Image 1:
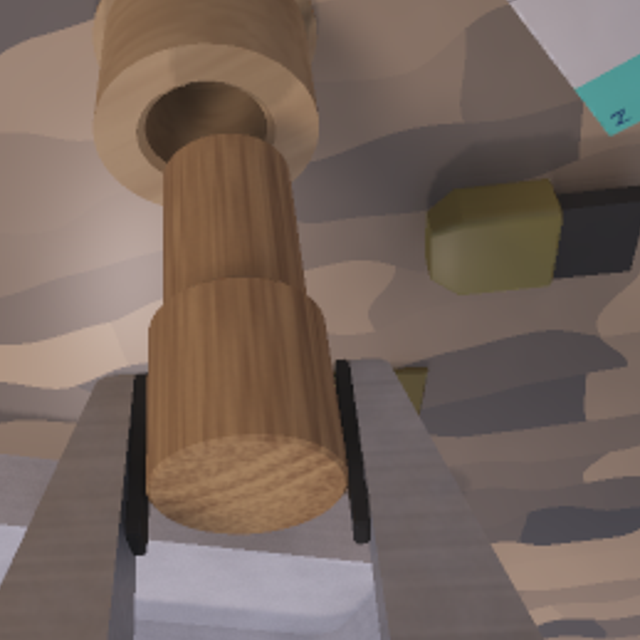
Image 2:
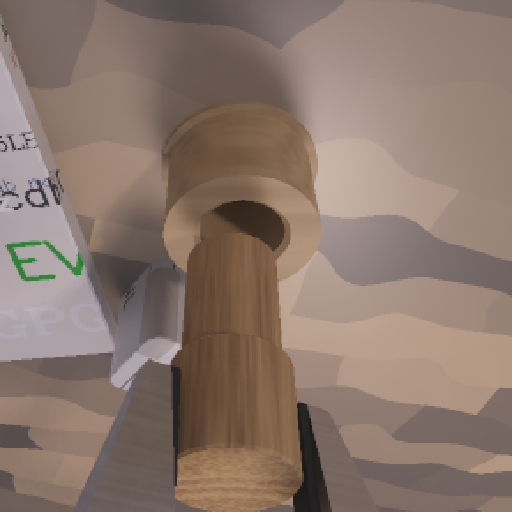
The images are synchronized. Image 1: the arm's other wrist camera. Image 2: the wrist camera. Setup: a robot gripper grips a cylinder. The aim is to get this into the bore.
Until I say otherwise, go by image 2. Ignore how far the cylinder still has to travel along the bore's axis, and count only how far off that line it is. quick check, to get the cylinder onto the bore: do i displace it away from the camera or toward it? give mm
away from the camera, 2 mm
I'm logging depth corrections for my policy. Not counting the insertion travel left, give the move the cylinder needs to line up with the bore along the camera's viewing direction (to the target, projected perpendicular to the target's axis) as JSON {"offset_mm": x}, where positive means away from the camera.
{"offset_mm": 2}
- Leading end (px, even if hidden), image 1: (225, 171)
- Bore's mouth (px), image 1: (206, 135)
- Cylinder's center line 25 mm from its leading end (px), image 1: (234, 303)
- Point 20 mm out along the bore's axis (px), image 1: (207, 229)
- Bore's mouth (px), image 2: (242, 236)
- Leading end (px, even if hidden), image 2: (231, 258)
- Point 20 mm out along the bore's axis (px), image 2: (245, 303)
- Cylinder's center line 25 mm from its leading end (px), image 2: (231, 351)
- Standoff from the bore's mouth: 8 mm
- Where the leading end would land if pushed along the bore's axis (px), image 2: (231, 232)
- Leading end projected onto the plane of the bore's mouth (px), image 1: (224, 134)
